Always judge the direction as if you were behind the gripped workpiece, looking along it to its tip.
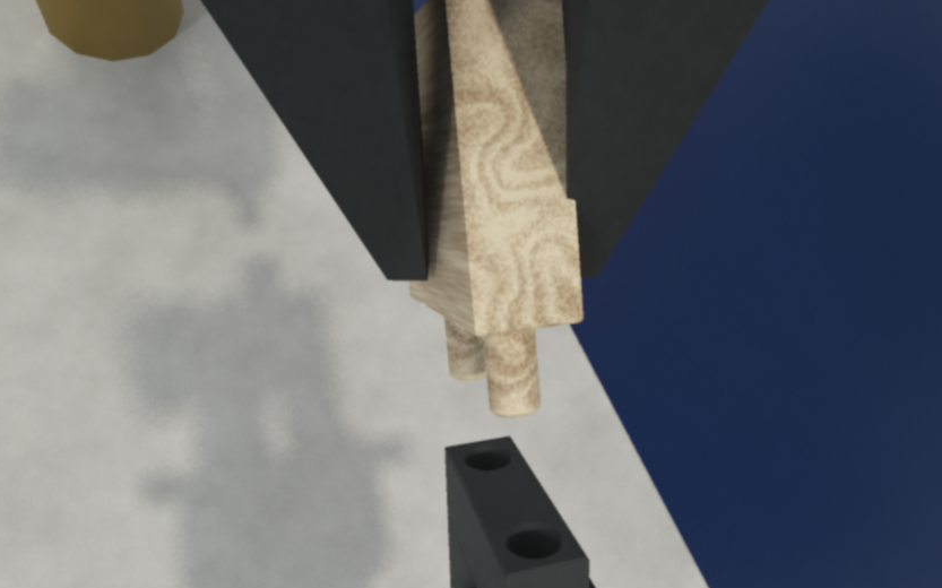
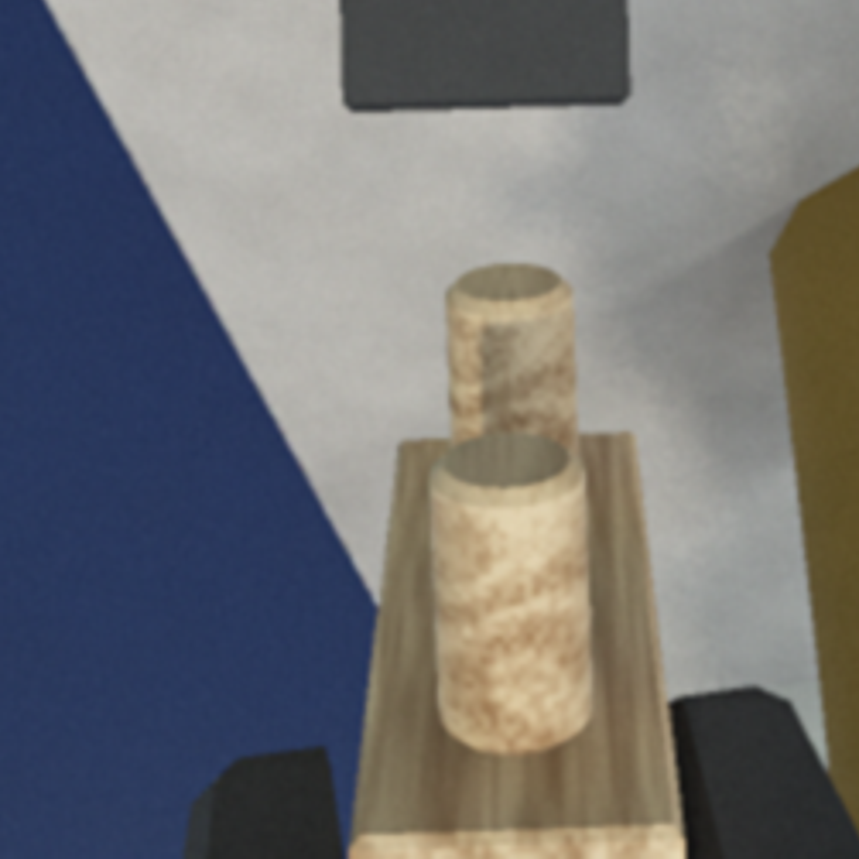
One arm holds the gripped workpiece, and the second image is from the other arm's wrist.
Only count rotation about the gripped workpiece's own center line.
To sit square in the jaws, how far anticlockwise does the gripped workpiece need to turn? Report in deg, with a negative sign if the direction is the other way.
-17
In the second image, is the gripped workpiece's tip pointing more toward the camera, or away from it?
toward
